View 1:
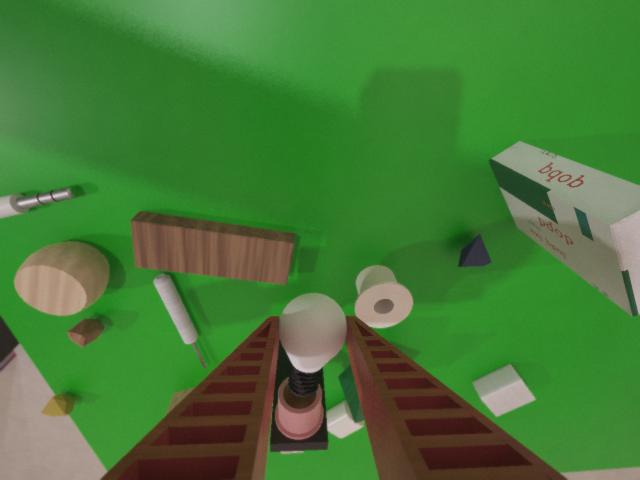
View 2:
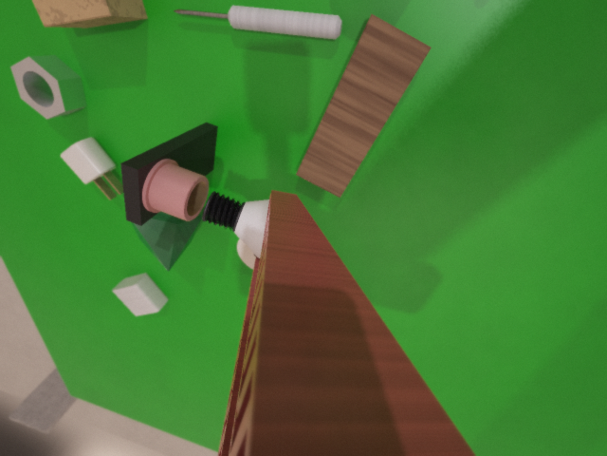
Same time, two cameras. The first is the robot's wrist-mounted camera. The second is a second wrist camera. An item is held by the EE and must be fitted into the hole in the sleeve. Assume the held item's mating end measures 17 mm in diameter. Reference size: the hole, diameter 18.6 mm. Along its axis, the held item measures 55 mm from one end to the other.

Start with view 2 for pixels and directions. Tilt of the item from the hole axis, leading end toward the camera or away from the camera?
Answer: Toward
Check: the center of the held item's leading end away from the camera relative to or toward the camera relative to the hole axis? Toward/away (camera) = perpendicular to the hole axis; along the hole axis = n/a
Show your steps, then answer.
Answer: View 2: leading end at x=208, y=205, hole at x=197, y=198
View 1: leading end at x=303, y=385, hole at x=299, y=392
Let g be the gap along the axis, d the offset away from view 2's camera, and s the offset downward in view 2
s ≈ 1.3 mm
In view 2 it looks 6.0 mm out along the axis: 0.92 g + 0.38 d = 6.0
In view 1 it looks 1.6 mm across the axis (right is positive): 0.6 d + 0.8 s = 1.6
Solving: g = 6.1 mm, d = 0.9 mm
So: Away
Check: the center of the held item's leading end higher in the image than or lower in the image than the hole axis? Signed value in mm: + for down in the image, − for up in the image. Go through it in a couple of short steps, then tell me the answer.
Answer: Leading end at x=208, y=205, hole at x=197, y=198
Gap along the axis ≈ 6.2 mm
Pushed straight in, it lands at x=196, y=201
Its miss has a component of 2.5 px down in the image
Scale that way ≈ 1.98 px/mm
Offset = 2.5 / 1.98 = 1.3 mm
So: 1.3
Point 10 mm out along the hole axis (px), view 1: x=300, y=380
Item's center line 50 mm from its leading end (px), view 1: x=316, y=306
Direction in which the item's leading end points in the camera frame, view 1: [-0.15, 0.93, 0.32]
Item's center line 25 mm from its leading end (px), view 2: x=255, y=222
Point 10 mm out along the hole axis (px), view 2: x=215, y=205
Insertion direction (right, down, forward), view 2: [-0.94, -0.35, 0.04]
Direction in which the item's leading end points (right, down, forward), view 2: [-0.92, -0.34, -0.16]
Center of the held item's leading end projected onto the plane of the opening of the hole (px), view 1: x=302, y=392
